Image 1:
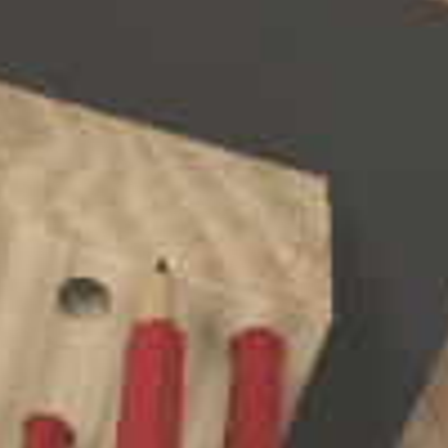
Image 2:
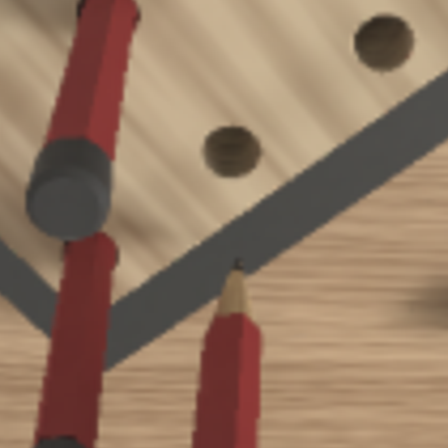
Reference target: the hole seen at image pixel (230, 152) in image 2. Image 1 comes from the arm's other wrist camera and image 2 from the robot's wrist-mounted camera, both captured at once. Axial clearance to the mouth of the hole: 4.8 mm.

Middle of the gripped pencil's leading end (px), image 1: [162, 261]
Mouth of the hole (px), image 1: [84, 302]
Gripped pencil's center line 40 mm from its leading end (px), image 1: [150, 415]
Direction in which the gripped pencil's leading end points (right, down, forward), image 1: [0.00, -0.46, 0.89]
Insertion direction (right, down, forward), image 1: [0.06, -0.41, 0.91]
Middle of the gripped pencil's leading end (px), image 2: [238, 260]
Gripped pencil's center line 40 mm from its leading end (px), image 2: [227, 404]
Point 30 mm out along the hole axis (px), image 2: [237, 240]
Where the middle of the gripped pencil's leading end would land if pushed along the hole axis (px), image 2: [237, 246]
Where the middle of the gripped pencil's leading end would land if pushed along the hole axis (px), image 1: [165, 247]
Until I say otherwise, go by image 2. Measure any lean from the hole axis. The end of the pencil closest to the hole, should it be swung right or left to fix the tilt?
It should be swung left.
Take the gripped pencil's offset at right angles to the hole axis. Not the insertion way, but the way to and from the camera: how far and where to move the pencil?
19.2 mm closer to the camera
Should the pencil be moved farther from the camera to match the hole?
No
